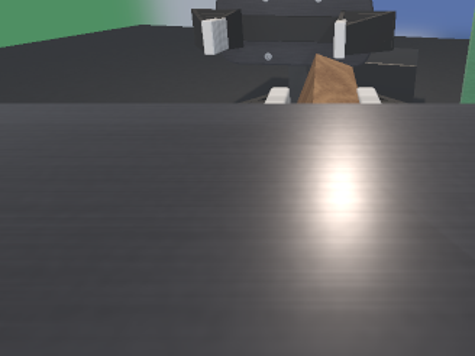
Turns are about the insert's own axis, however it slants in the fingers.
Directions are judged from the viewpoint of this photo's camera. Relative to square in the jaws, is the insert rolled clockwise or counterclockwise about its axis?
Clockwise
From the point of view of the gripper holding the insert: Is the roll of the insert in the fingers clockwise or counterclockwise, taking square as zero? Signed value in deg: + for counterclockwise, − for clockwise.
-20.9
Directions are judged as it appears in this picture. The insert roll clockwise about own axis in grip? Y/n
Yes
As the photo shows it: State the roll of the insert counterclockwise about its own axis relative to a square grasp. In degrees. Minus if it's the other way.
-20.9
